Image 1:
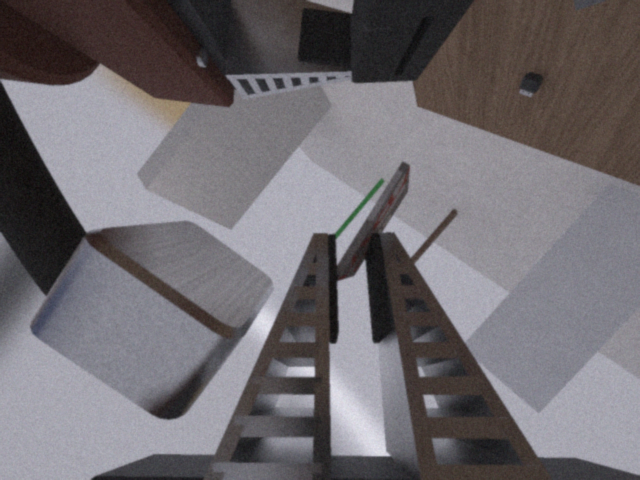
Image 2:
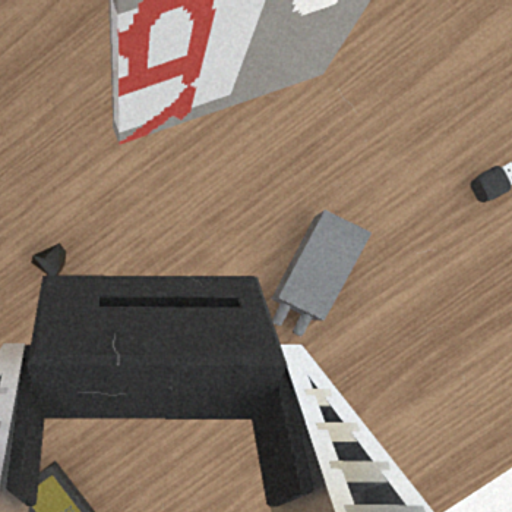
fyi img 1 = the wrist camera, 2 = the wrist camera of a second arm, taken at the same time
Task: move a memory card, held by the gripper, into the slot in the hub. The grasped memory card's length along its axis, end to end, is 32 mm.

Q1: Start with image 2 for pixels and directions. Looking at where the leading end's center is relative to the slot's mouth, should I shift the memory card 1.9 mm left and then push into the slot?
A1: No. Tilt the memory card's rear end 5 degrees left and 33 degrees away from the camera, pivoting on its leading end. Twist it 19 degrees clockwise, as seen from its rear end. Then make that move, and slide it straight in.
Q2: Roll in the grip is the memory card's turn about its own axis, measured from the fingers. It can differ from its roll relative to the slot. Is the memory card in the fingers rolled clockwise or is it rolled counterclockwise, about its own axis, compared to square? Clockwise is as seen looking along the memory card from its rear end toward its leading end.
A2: Counterclockwise
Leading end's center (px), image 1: (405, 178)
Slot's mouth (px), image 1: (410, 51)
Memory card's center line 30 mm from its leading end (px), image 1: (347, 270)
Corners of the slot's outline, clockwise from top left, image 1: (423, 18), (435, 17), (401, 75), (393, 75)
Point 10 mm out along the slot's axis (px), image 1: (410, 93)
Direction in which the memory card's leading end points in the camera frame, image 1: [0.52, -0.85, -0.09]
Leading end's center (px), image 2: (217, 102)
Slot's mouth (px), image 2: (169, 300)
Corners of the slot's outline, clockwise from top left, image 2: (99, 295), (237, 296), (240, 306), (99, 305)
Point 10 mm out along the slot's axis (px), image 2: (176, 253)
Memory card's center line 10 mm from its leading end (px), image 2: (245, 18)
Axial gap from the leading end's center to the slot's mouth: 31.0 mm
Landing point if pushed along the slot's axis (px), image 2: (179, 303)
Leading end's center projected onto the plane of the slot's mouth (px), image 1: (406, 55)
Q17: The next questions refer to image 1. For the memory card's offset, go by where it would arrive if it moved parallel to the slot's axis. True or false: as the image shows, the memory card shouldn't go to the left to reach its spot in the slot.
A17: True
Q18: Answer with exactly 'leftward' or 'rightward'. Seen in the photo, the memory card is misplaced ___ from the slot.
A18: leftward
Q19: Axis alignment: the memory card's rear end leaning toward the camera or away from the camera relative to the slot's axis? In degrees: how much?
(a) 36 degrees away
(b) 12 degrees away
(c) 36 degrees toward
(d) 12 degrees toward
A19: d
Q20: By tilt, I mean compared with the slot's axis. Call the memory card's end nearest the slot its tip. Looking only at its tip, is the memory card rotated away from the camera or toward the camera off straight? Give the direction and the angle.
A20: Away from the camera, 12°
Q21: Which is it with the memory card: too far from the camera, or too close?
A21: Too far from the camera, 1.6 mm.
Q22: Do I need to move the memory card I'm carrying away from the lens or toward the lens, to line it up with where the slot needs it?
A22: I need to move it toward the lens.
